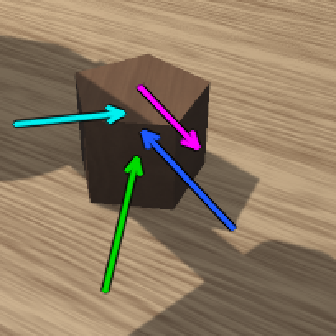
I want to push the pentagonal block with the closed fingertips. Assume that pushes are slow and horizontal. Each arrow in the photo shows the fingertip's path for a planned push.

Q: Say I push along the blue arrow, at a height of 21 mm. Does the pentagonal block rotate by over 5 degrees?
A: No.
